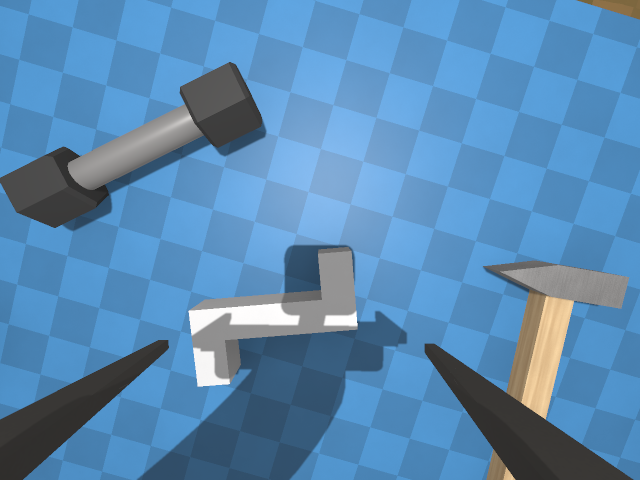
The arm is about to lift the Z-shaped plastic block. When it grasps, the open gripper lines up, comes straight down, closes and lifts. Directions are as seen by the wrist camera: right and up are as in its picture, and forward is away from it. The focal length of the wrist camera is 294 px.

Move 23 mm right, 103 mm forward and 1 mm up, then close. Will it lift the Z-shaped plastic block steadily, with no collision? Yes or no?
No

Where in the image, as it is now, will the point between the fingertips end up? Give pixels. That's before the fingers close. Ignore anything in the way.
(338, 294)

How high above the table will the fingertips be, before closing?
34 mm
